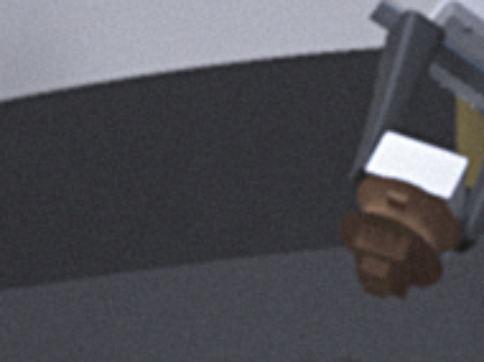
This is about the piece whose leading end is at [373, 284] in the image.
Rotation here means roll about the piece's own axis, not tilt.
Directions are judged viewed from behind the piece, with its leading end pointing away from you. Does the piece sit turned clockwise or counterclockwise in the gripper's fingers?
Clockwise

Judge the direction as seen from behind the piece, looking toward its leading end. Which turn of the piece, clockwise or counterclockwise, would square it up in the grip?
Counterclockwise

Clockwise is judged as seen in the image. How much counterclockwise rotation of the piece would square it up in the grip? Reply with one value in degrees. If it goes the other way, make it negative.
-28

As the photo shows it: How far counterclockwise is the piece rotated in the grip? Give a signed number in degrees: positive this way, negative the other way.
28

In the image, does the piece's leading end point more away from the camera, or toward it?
Toward
